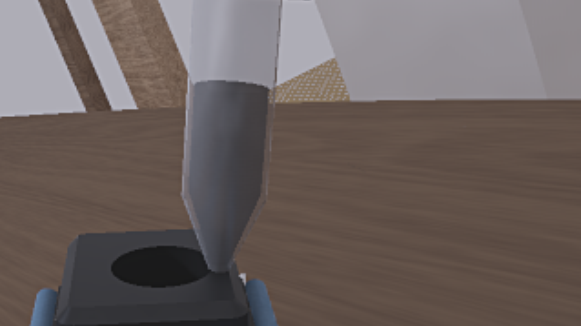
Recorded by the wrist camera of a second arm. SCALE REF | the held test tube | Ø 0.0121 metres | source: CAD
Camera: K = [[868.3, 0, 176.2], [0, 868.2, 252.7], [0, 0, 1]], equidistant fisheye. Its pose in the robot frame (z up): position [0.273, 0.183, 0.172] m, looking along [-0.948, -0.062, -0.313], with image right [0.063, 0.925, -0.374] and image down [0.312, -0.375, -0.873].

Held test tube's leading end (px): (218, 268)
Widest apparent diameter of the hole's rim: 102 px
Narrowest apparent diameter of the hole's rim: 41 px
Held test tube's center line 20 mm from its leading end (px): (228, 133)
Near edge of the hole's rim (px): (161, 287)
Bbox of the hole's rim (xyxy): [111, 245, 213, 287]
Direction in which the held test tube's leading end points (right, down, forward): [-0.05, 0.94, 0.34]
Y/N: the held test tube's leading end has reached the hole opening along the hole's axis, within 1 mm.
Yes
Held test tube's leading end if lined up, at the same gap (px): (162, 263)
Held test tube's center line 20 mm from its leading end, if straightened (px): (217, 135)
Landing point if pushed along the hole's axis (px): (219, 270)
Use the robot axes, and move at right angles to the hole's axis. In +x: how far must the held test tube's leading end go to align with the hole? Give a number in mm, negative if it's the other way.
-2.8
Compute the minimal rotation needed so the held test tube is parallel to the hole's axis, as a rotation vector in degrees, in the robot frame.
[5, 2, -1]
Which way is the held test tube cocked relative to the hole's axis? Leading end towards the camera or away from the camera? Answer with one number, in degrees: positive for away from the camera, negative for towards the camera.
-3
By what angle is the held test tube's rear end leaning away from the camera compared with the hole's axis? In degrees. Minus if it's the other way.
3
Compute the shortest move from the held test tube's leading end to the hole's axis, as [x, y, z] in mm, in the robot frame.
[-2.8, -7.6, 3.0]
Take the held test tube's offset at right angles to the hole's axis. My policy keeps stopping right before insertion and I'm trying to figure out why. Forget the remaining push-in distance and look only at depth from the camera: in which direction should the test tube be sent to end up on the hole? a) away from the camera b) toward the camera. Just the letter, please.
a
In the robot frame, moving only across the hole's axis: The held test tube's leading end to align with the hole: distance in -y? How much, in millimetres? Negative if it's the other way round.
7.6
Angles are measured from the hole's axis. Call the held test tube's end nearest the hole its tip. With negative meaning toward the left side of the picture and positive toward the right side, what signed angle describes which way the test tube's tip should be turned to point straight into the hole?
+5°
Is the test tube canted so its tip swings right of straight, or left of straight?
Left
